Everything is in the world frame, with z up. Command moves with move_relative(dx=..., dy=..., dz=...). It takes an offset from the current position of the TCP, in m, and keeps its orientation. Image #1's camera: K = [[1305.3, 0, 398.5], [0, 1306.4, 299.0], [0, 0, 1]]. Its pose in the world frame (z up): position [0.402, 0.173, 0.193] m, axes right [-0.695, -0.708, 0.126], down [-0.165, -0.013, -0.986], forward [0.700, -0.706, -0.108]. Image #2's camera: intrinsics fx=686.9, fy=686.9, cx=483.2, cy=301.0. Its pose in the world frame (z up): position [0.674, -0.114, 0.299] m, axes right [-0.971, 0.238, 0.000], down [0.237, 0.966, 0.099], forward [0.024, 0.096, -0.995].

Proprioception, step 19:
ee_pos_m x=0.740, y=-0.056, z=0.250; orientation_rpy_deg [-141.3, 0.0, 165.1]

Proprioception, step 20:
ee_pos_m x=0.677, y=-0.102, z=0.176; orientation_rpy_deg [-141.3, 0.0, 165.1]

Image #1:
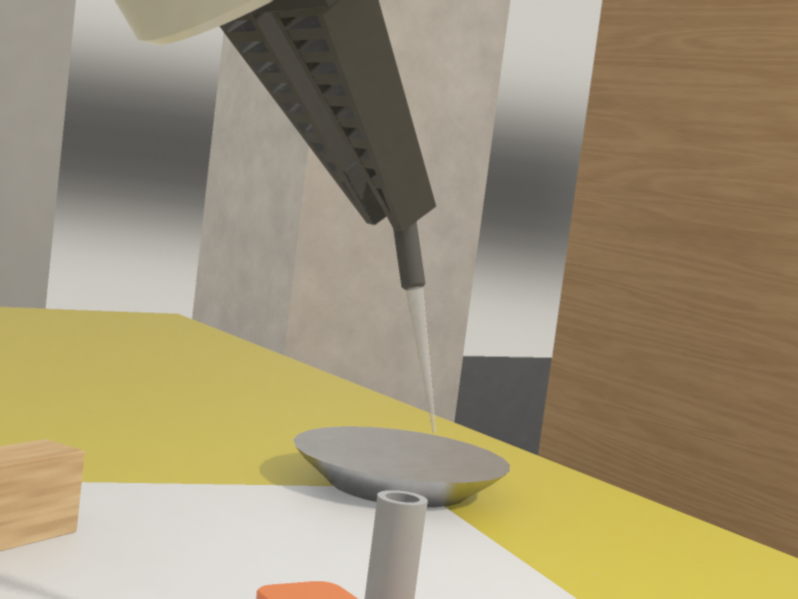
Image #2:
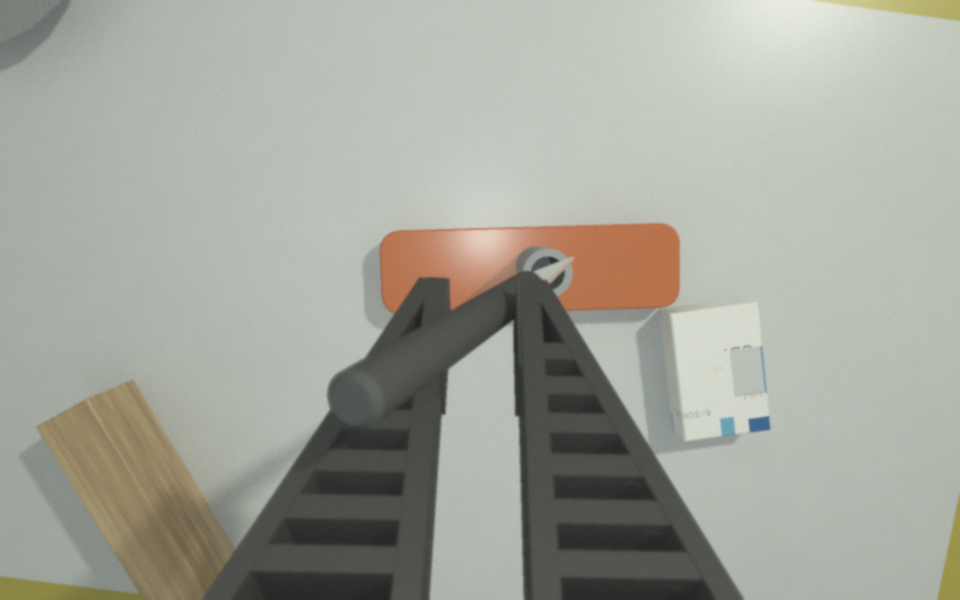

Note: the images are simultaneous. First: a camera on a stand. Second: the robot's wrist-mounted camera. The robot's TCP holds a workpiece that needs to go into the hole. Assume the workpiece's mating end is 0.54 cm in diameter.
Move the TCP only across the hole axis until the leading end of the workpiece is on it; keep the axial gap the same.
move_relative(dx=0.006, dy=0.004, dz=0.000)
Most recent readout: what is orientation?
[-141.3, 0.0, 165.1]
